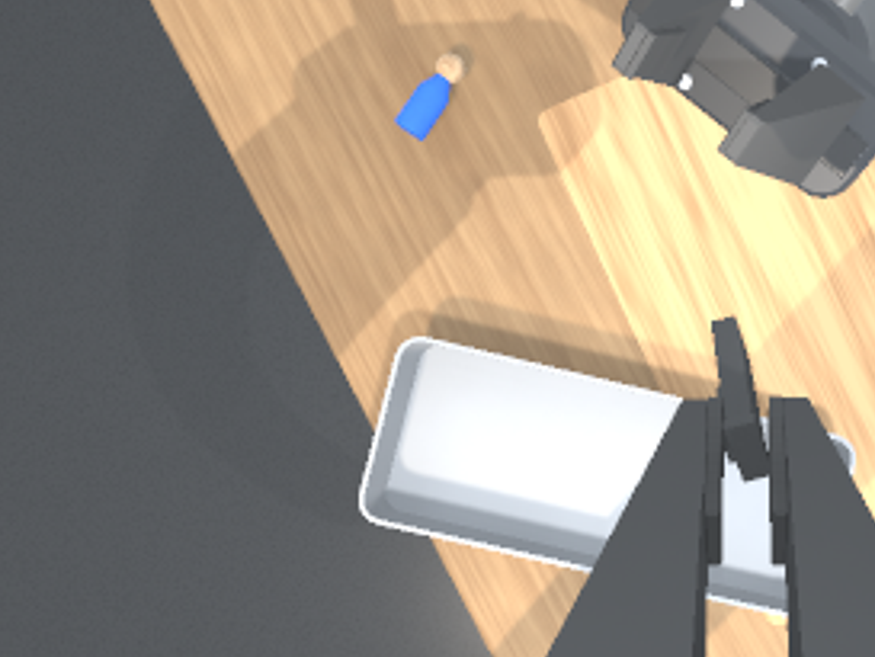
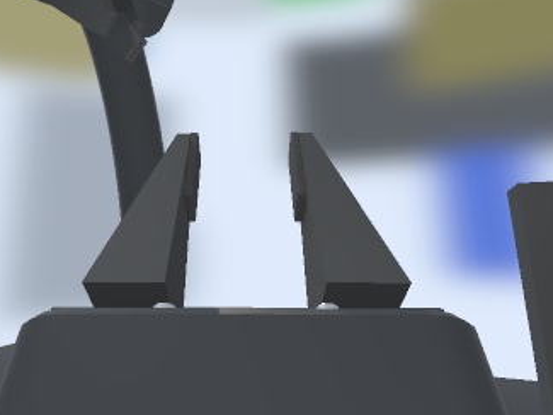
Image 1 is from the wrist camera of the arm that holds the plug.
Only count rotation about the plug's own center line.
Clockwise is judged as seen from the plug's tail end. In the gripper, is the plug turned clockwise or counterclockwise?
Counterclockwise

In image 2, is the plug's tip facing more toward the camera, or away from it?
Toward
